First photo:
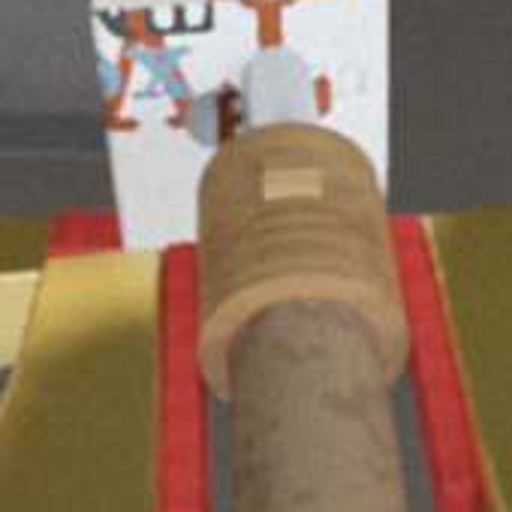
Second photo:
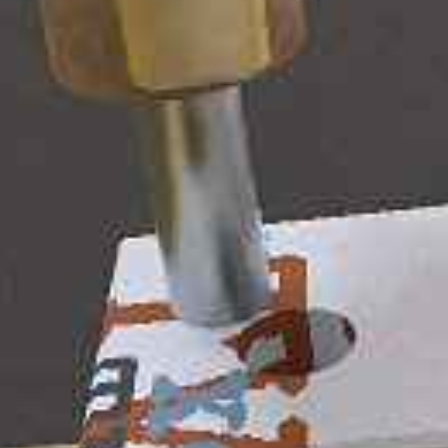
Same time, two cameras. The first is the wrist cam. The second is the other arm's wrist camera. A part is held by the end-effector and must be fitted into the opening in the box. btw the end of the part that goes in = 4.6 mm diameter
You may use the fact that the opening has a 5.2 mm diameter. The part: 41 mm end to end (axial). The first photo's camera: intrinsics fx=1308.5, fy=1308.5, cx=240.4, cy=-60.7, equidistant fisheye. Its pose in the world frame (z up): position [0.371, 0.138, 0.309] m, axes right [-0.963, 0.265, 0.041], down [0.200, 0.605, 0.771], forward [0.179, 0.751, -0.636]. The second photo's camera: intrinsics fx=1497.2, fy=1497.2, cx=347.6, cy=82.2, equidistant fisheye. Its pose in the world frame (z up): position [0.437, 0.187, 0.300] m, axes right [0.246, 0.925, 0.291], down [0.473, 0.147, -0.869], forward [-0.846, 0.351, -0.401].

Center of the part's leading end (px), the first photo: [275, 75]
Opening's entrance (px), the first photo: [223, 119]
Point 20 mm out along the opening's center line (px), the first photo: [234, 336]
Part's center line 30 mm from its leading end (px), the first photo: [312, 432]
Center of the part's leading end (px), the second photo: [221, 300]
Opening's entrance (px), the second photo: [295, 341]
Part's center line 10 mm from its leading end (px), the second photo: [186, 98]
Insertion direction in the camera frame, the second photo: [0.10, 0.91, 0.41]
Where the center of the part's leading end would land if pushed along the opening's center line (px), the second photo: [221, 303]
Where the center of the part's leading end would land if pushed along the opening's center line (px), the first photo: [275, 74]

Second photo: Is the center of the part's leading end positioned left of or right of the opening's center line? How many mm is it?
Left, 2.9 mm

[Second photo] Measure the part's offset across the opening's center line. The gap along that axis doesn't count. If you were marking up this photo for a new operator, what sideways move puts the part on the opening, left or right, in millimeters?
Right, 2.9 mm

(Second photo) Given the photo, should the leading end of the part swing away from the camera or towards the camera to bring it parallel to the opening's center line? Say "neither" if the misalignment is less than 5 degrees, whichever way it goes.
neither

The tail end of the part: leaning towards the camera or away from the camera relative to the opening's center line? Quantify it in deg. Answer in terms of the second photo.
0 degrees

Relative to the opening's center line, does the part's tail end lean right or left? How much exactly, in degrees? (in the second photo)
0 degrees

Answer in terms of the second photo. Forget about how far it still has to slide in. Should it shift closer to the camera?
Yes

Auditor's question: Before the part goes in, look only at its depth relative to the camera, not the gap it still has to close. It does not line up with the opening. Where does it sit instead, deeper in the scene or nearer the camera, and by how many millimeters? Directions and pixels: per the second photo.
Deeper in the scene, 3.9 mm

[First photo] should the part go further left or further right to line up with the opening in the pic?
further left

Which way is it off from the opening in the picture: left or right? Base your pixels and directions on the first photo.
Right
